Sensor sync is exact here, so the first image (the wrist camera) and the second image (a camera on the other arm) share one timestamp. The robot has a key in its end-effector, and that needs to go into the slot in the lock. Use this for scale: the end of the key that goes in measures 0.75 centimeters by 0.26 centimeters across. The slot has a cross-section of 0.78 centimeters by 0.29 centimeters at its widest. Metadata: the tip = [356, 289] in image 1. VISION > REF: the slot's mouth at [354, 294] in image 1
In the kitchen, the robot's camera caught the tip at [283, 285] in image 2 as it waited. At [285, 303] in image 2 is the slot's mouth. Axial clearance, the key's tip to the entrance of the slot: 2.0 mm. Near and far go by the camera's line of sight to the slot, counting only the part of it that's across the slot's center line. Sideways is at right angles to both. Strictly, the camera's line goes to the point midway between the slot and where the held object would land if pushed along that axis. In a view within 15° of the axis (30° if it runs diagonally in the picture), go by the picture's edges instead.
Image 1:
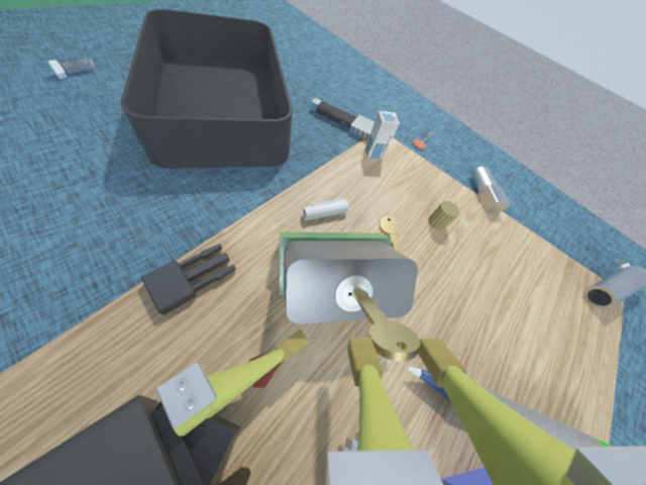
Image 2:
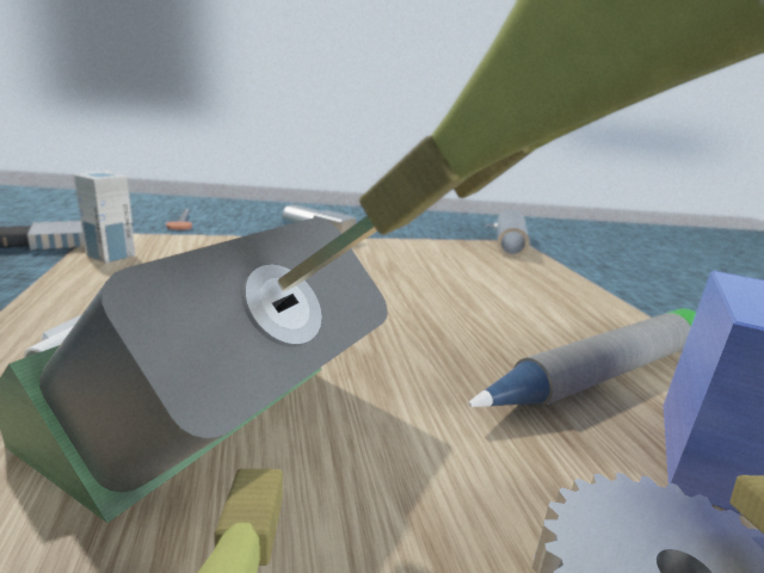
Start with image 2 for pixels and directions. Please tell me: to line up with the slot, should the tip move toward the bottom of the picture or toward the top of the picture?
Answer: Down

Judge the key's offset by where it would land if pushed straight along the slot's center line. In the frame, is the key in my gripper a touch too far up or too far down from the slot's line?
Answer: up

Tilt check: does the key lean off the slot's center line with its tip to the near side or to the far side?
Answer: Near side

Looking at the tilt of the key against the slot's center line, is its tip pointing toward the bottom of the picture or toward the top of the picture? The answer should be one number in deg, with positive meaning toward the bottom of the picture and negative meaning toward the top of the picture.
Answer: -4

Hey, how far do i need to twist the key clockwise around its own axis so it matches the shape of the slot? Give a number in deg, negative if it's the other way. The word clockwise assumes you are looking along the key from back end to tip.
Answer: 0
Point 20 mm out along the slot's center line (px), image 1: [367, 312]
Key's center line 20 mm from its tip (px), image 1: [372, 310]
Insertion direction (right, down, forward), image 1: [-0.20, -0.24, 0.95]
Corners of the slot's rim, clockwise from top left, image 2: [271, 303], [292, 293], [299, 303], [278, 313]
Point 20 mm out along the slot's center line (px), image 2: [338, 259]
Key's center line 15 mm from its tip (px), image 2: [326, 255]
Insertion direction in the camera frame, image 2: [-0.67, 0.48, 0.57]
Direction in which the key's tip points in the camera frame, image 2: [-0.73, 0.43, 0.54]
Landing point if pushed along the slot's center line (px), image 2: [278, 290]
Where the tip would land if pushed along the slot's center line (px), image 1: [355, 288]
